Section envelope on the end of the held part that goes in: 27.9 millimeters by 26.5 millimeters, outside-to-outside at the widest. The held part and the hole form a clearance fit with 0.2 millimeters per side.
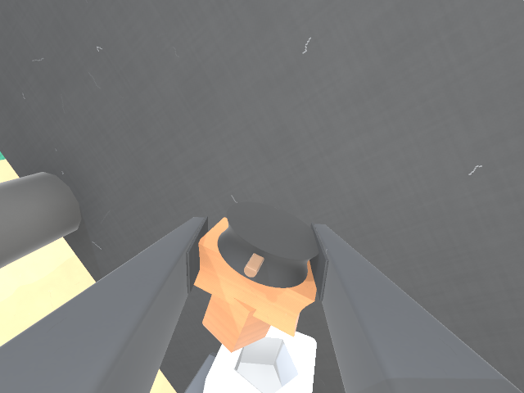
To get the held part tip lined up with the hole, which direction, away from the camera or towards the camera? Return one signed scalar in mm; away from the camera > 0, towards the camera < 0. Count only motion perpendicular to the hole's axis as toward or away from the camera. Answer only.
-3.3
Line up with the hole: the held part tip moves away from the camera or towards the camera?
towards
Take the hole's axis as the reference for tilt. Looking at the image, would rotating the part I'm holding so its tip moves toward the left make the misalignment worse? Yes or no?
Yes
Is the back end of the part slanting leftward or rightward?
It slants rightward.
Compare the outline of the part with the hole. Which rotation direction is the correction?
Counterclockwise
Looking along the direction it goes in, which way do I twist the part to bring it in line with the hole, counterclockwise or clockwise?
Twist it 2° counterclockwise.
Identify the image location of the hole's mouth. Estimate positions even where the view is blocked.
(266, 359)
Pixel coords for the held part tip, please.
(234, 323)
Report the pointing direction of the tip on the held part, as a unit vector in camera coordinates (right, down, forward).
[-0.32, 0.86, 0.40]
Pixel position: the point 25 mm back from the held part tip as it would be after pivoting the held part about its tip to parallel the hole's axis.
(243, 280)
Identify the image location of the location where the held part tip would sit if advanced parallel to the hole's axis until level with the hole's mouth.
(230, 340)
